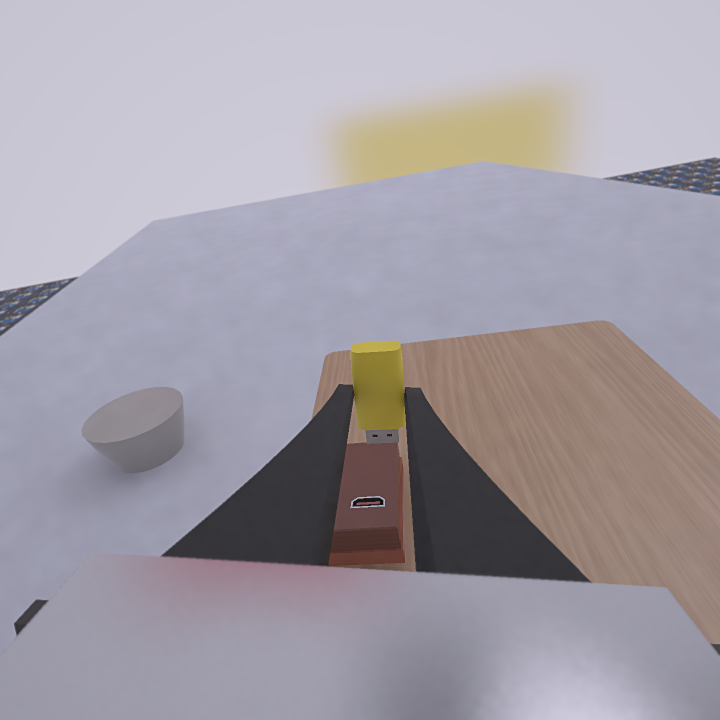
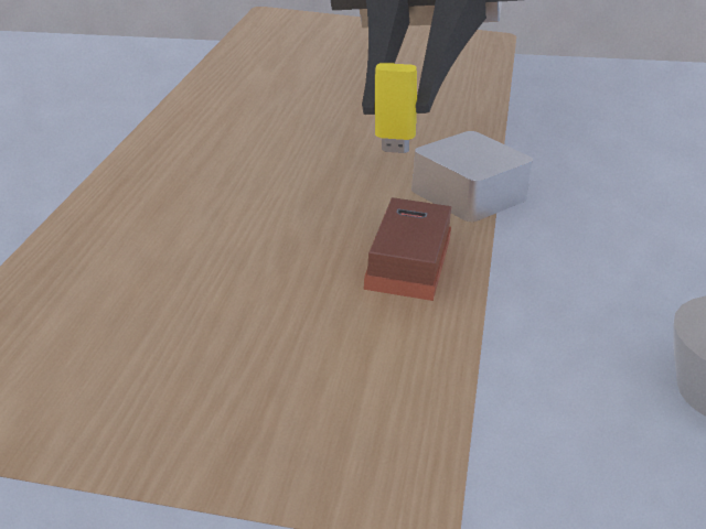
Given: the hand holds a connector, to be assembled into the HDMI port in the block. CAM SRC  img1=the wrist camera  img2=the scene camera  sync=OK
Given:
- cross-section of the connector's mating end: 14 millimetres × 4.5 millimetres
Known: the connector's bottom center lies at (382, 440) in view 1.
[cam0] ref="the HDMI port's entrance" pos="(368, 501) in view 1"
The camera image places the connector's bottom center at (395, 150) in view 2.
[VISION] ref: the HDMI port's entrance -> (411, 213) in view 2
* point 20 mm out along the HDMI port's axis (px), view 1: (361, 469)
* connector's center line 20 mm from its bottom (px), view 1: (379, 401)
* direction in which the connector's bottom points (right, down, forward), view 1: [0.09, 0.90, 0.43]
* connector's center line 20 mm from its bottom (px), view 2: (395, 114)
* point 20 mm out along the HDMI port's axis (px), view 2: (414, 180)
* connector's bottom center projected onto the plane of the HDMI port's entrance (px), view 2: (390, 211)
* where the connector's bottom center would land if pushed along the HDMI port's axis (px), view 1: (392, 499)
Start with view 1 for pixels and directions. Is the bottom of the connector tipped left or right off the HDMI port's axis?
left
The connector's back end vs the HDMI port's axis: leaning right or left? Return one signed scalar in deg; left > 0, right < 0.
-4
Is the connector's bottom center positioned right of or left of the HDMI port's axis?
right
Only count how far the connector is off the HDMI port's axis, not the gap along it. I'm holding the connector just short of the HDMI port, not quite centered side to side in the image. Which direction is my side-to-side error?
Rightward.
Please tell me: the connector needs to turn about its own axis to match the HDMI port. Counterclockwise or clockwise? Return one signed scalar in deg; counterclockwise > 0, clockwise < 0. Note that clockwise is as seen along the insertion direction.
-2
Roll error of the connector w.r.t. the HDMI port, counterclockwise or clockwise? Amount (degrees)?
2° counterclockwise
